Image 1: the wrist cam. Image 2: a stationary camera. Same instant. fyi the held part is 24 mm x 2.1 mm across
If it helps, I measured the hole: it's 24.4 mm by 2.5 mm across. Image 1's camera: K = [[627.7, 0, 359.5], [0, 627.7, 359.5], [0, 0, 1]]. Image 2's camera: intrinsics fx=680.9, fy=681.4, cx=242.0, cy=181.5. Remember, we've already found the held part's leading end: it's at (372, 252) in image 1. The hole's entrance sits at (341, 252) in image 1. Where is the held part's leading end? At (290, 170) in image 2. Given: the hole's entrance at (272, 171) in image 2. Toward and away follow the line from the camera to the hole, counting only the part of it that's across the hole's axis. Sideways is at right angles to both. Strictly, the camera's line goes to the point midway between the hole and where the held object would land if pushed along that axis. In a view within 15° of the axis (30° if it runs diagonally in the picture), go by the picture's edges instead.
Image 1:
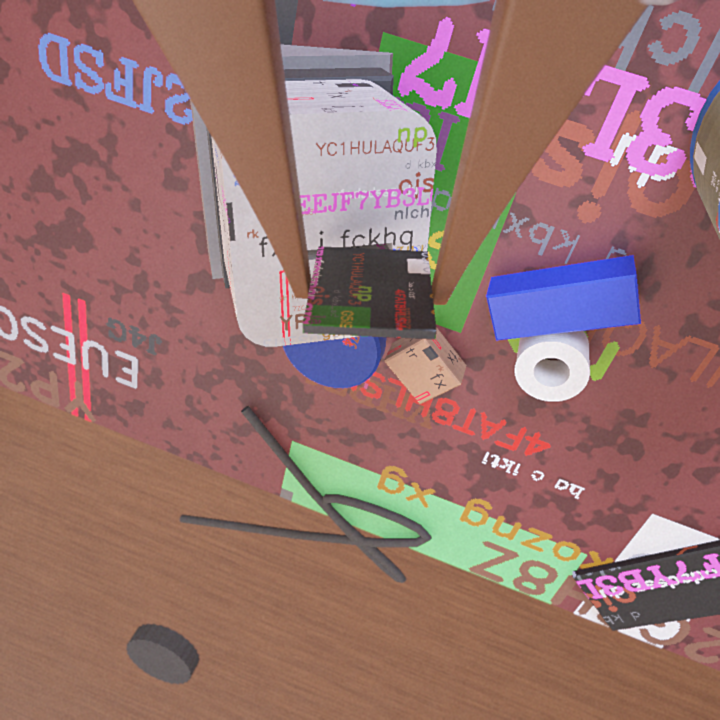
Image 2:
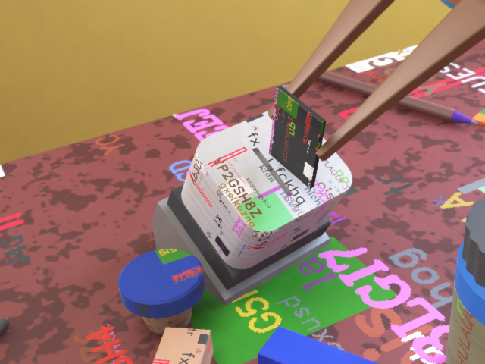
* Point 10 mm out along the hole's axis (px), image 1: (352, 271)
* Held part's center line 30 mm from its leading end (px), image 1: (369, 326)
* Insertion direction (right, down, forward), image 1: [-0.26, -0.55, 0.79]
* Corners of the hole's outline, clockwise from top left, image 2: (252, 149), (256, 147), (293, 194), (288, 197)
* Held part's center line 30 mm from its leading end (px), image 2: (299, 107)
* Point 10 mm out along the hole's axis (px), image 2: (280, 157)
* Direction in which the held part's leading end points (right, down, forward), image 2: [-0.06, 0.72, 0.69]
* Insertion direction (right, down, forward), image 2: [-0.26, 0.52, 0.81]
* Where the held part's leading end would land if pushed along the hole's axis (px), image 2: (285, 179)
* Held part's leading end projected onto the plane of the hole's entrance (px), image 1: (364, 240)

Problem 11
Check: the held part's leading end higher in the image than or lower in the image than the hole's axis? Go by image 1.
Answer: Higher

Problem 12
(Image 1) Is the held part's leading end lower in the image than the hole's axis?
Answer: No

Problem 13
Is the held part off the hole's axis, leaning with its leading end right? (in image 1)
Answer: Yes

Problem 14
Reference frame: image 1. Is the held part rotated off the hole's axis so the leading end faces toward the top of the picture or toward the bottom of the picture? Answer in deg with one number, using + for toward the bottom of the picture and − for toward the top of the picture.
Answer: -1

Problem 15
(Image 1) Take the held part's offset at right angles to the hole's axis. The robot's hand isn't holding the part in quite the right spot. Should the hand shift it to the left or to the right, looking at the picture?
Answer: It should shift it to the left.
